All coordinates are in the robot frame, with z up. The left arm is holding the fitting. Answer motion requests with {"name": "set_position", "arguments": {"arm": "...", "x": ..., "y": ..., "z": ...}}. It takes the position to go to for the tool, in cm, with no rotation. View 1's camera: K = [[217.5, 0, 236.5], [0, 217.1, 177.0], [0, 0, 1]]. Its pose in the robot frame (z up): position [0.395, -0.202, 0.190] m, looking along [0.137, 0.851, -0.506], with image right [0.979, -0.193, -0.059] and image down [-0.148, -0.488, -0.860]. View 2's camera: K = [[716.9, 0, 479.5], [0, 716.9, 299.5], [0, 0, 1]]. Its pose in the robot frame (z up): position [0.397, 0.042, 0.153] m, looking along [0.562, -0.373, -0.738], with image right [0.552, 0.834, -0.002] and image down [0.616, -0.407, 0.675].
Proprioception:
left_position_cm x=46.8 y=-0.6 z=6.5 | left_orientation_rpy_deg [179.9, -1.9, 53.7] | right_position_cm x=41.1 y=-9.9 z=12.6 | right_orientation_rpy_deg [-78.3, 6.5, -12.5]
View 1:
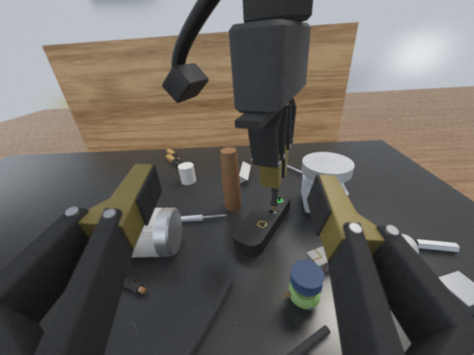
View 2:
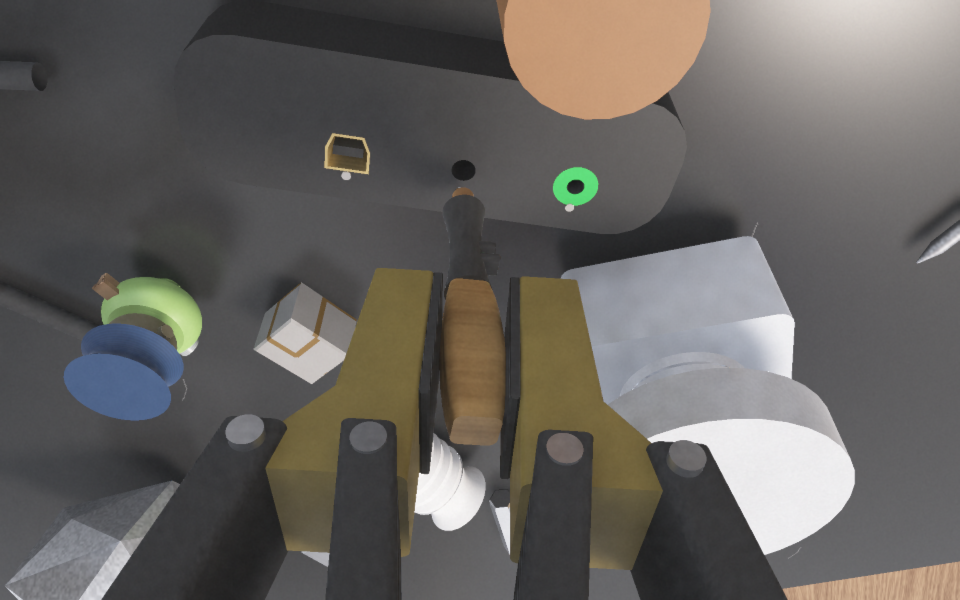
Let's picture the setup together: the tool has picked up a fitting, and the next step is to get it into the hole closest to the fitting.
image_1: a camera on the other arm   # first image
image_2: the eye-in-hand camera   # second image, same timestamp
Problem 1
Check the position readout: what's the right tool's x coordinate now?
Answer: 41.1
